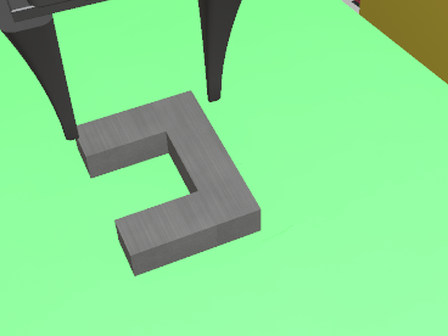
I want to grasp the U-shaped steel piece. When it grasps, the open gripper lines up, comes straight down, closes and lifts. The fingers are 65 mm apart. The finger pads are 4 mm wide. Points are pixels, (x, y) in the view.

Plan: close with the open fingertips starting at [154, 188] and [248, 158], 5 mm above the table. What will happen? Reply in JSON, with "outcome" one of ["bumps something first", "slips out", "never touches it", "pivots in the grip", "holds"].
{"outcome": "holds"}
